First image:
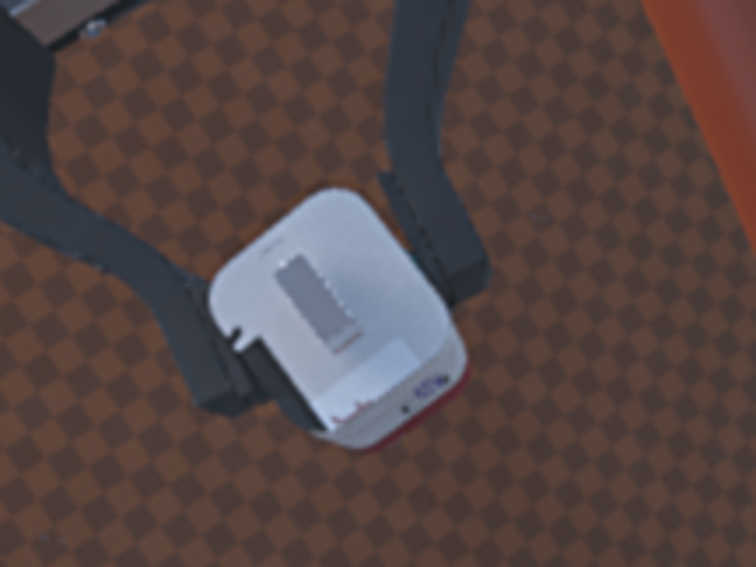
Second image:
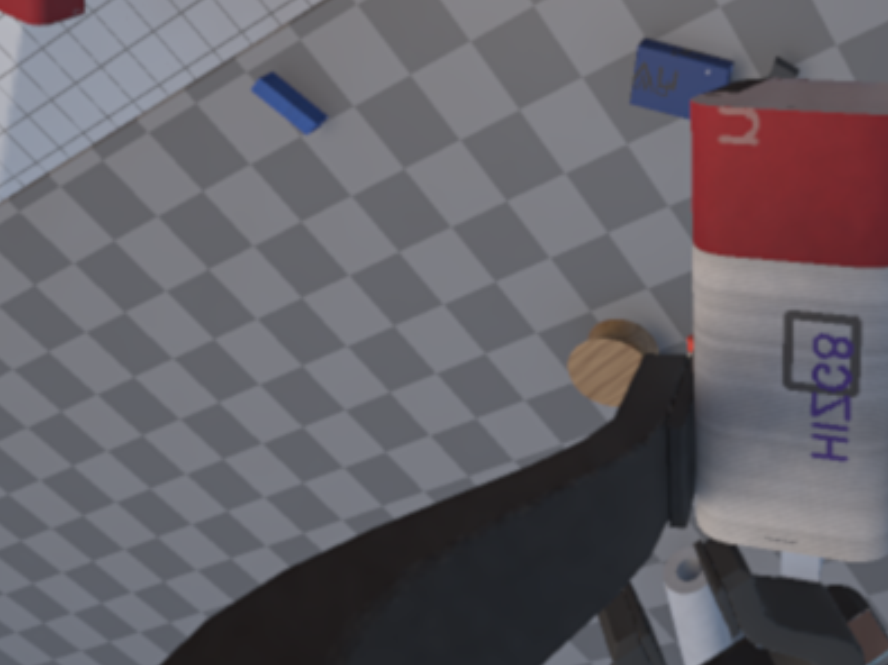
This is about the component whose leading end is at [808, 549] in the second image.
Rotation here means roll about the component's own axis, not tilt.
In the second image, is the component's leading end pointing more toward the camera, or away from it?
away

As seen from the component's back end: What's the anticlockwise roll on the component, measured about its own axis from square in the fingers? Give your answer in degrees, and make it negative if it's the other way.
-11

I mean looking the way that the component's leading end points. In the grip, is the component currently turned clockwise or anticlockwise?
clockwise

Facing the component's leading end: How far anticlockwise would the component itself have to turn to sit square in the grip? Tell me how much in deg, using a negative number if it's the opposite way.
-11

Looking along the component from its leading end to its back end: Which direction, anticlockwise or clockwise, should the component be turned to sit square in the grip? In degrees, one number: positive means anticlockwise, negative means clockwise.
-11
